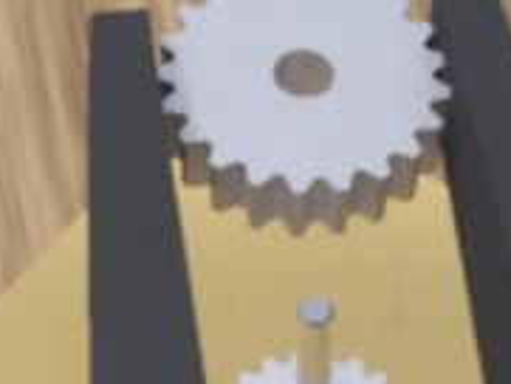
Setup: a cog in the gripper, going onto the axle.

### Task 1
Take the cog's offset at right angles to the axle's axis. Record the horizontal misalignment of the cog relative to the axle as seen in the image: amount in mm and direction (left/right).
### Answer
2 mm left
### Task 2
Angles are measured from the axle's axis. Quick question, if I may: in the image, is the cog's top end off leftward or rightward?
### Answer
It is off 2° rightward.
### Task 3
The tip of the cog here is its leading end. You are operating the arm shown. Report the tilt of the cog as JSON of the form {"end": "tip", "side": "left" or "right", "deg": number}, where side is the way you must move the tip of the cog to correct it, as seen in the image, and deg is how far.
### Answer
{"end": "tip", "side": "right", "deg": 2}
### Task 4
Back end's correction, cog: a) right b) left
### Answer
b
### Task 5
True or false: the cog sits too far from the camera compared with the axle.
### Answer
True
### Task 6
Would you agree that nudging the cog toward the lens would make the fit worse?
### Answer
No
